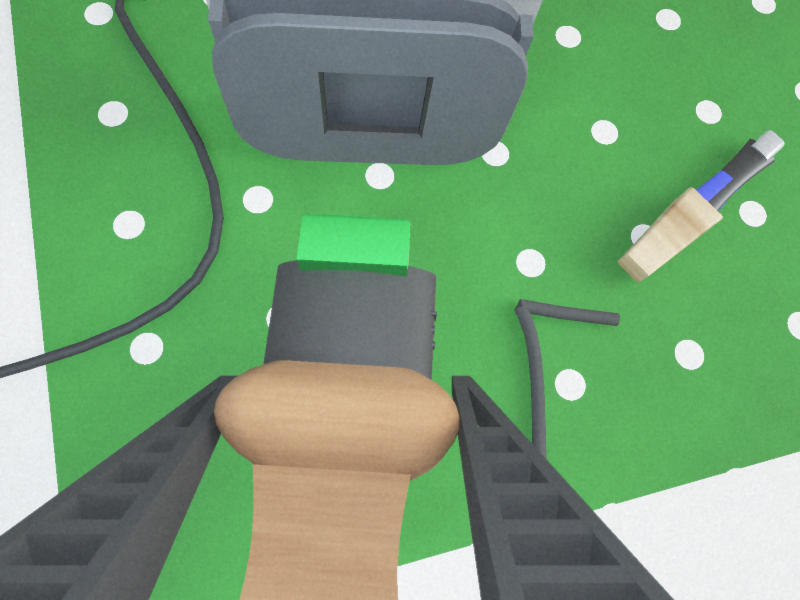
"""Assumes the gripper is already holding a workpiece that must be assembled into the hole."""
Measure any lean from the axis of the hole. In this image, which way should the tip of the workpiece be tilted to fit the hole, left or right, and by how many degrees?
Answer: Left, 4 degrees
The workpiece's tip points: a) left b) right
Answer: b
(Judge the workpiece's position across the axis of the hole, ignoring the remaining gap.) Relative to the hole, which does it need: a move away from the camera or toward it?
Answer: toward
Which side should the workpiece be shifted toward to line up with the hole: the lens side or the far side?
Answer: the lens side
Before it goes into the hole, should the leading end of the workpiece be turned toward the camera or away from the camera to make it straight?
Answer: toward
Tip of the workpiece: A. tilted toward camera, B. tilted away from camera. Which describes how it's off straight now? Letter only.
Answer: B
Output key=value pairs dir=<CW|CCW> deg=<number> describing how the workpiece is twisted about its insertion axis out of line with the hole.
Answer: dir=CCW deg=4
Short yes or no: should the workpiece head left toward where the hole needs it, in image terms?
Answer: No
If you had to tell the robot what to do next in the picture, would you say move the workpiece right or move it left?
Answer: I'd say move it right.
